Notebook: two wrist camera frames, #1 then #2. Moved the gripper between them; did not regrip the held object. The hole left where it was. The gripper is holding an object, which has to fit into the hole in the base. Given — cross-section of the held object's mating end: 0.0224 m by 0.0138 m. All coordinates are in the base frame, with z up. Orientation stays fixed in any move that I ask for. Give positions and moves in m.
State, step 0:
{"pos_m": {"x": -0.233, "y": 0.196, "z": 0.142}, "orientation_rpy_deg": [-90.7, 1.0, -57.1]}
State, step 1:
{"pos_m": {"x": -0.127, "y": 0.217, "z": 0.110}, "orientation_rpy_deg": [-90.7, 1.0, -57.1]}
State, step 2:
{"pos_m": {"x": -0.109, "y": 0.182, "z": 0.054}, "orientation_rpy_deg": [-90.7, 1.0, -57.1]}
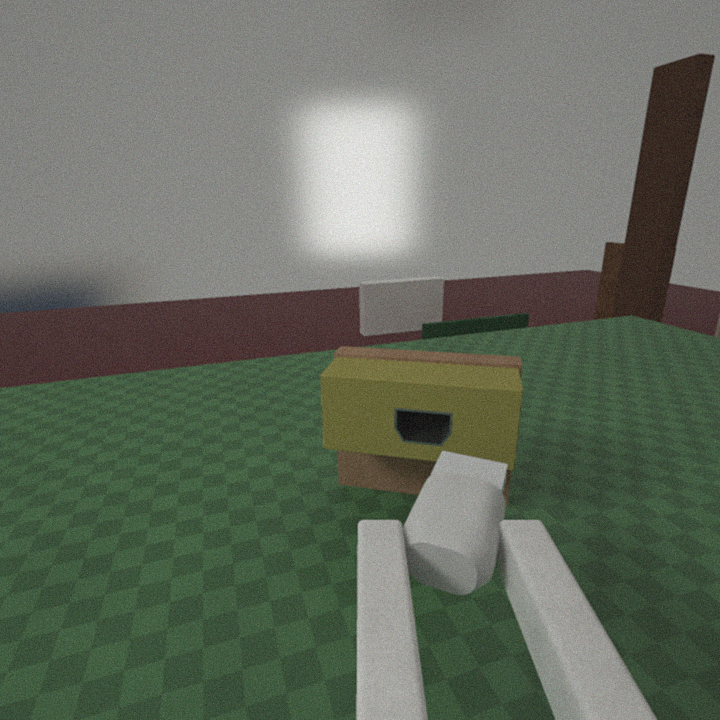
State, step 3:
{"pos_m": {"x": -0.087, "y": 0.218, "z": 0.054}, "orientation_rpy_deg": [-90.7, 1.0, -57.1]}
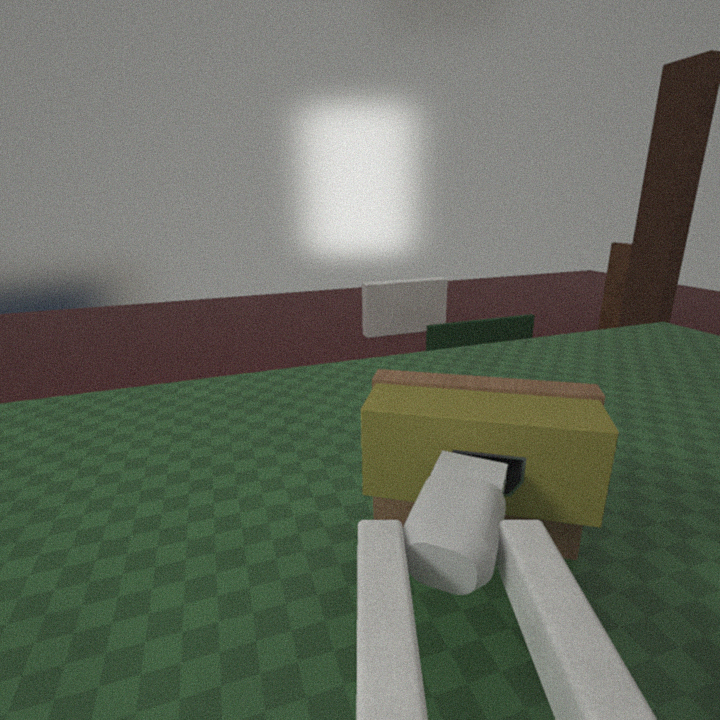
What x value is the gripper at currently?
-0.087

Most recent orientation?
[-90.7, 1.0, -57.1]

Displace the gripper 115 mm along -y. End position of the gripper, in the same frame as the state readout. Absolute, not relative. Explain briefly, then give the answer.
Now at {"x": -0.087, "y": 0.218, "z": 0.054}
Move by {"x": 0.000, "y": -0.115, "z": 0.000}
x: -0.087 + 0.000 = -0.087
y: 0.218 - 0.115 = 0.103
z: 0.054 + 0.000 = 0.054
Answer: {"x": -0.087, "y": 0.103, "z": 0.054}
